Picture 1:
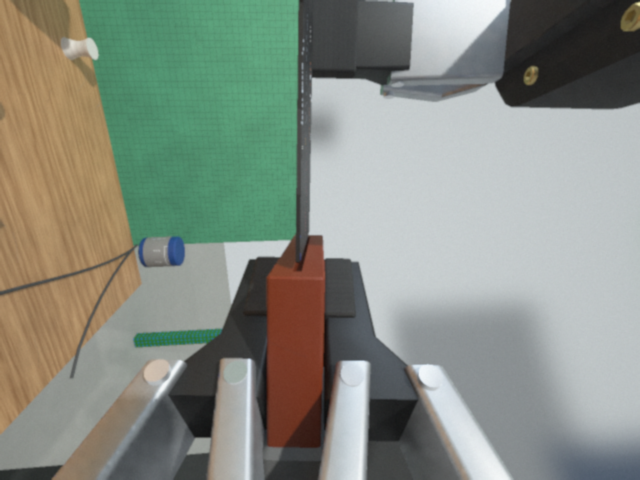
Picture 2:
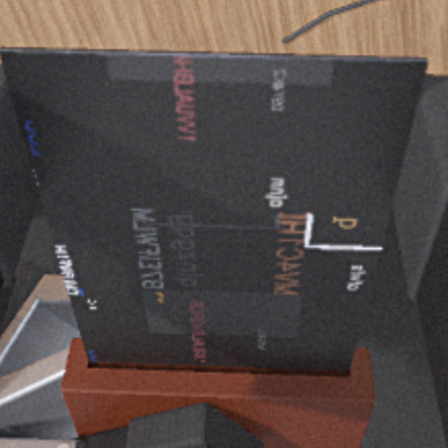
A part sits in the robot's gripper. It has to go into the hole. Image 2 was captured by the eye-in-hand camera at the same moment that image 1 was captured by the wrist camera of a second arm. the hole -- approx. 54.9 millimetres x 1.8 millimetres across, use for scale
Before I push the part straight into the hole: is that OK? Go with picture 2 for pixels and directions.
Yes. It's lined up and straight, so push it straight in.

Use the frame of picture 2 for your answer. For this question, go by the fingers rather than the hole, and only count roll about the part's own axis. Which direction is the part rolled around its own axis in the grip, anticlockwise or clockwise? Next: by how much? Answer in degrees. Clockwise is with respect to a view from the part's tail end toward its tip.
0.0 degrees
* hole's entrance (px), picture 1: (304, 248)
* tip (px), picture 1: (304, 243)
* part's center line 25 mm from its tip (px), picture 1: (305, 152)
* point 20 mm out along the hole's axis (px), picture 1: (305, 177)
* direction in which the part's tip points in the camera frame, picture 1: [-0.02, 0.99, 0.14]
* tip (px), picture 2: (218, 364)
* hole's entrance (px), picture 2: (218, 368)
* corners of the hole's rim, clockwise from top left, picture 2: (91, 359), (347, 368), (348, 377), (89, 368)
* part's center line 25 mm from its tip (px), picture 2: (217, 302)
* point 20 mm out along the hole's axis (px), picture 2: (217, 320)
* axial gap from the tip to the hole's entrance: 1.6 mm
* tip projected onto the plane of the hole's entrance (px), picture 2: (218, 368)
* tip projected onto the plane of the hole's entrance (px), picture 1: (304, 248)
